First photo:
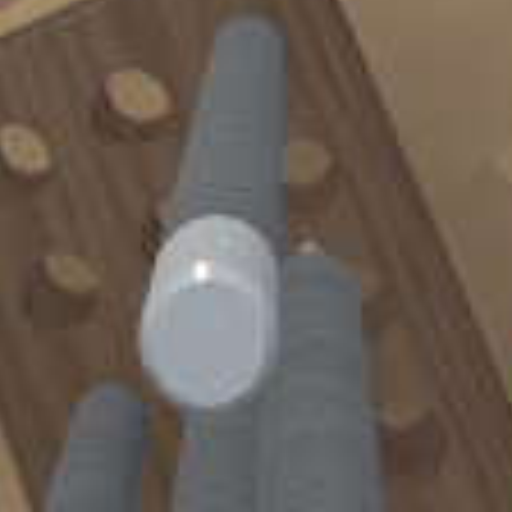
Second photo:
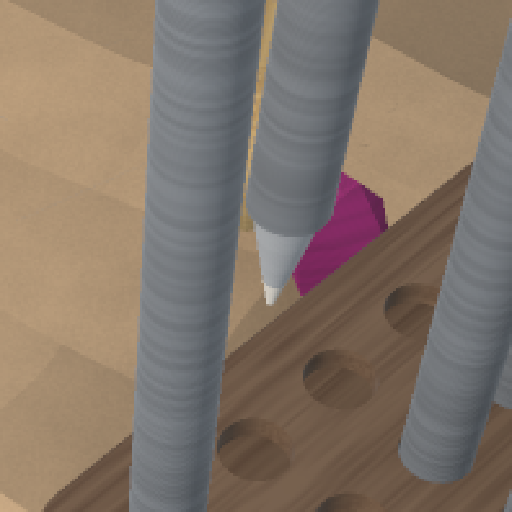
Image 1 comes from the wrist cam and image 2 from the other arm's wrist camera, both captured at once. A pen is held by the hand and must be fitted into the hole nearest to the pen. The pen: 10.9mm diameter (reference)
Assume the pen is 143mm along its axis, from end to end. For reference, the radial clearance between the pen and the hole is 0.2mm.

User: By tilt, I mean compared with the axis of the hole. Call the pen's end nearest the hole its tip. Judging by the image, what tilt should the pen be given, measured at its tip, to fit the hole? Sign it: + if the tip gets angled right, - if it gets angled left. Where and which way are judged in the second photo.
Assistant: 2°
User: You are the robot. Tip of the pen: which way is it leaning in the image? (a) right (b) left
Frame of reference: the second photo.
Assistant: b
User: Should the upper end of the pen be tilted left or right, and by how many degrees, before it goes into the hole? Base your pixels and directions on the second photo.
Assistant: Left, 2 degrees
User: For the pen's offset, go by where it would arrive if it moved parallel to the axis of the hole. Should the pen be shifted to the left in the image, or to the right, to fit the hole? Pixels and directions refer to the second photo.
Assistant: It should be shifted to the right.
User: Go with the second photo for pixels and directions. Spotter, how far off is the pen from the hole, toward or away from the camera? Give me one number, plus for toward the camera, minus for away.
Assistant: -1 mm
